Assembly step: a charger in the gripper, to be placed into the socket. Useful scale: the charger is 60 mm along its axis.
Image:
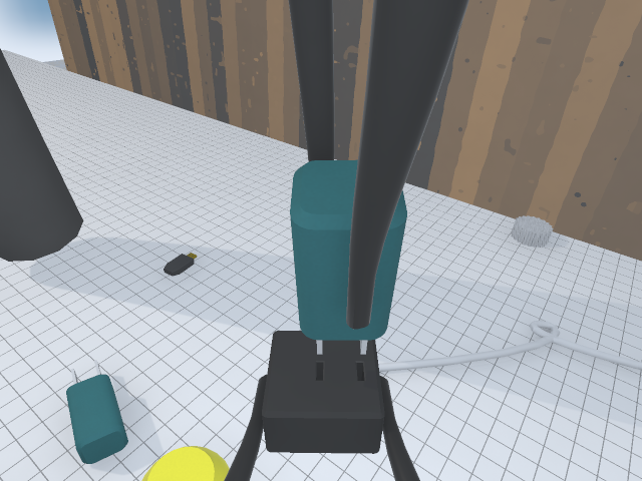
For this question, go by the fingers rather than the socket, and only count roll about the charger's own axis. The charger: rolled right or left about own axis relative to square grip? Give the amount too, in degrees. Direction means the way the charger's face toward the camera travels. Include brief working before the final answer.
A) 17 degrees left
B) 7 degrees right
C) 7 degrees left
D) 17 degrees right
Across its tip, its midline runs from x=317, y=345 to x=365, y=345
Square in the fingers, that would run from x=318, y=351 to x=363, y=339
So it's rolled about 17° left
So: A

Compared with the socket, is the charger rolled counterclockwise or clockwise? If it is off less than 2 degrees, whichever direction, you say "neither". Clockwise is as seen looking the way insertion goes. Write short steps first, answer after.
Across its tip, its midline runs from x=317, y=345 to x=365, y=345
Matched to the socket, that would run from x=317, y=345 to x=365, y=345
So it's rolled about 0°
So: neither

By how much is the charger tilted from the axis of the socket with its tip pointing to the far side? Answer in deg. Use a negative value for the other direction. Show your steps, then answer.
If it were straight, the charger would be seen about 42° from end-on
It's seen about 31° from end-on
Its back end leans 42 - 31 = 11° to the near side, so its tip points to the far side
So: 11

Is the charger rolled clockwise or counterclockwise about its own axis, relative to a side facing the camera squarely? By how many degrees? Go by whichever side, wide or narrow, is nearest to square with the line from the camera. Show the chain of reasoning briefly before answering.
Across its tip, its midline runs from x=317, y=345 to x=365, y=345
Square to the camera, that would run from x=317, y=343 to x=365, y=346
So it's rolled about 3° counterclockwise
So: 3 degrees counterclockwise

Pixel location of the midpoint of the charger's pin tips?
x=341, y=345

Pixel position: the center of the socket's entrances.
x=340, y=370

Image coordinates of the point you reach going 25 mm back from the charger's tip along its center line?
x=343, y=293

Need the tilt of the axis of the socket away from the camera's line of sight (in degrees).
39

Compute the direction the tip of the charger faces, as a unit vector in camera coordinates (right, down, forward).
[0.01, 0.71, 0.71]

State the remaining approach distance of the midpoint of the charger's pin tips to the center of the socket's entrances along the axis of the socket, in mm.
11.4 mm

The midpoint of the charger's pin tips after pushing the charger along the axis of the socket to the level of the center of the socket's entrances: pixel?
x=340, y=370
